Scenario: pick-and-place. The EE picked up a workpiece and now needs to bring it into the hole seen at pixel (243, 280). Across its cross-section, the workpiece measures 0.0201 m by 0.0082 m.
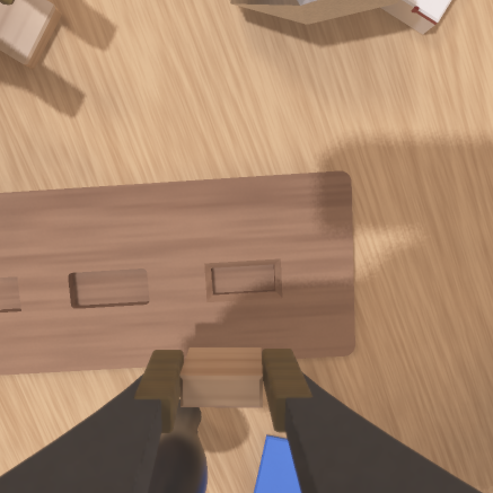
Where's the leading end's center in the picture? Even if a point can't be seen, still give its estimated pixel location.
(225, 360)
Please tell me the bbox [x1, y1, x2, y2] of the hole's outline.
[210, 265, 276, 296]
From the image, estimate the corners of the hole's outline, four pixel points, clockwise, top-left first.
(210, 269), (274, 265), (276, 292), (212, 296)
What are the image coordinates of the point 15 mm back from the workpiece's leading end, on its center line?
(222, 378)
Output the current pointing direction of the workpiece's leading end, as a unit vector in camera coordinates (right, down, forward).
[0.06, -0.19, 0.98]
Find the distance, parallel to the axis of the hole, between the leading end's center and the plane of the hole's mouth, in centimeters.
Unclear from nearly end-on: about 1.90 to 3.90 cm. A side view would settle it.
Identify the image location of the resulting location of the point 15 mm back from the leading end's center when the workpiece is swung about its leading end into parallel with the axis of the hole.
(225, 377)
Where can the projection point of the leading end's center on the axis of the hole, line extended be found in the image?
(246, 297)
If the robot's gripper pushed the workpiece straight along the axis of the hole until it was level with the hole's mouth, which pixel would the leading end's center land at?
(225, 334)
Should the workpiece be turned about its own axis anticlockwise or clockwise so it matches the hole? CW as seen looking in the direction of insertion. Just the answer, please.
Anticlockwise
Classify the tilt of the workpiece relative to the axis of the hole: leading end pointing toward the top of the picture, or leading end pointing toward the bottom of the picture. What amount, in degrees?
Up, 1 deg
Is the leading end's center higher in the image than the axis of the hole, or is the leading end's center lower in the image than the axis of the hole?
Lower
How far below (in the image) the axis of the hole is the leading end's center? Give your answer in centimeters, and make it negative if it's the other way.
+1.83
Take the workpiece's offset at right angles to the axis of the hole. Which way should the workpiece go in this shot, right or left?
It should go right.
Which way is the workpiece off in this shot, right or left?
It's off to the left.
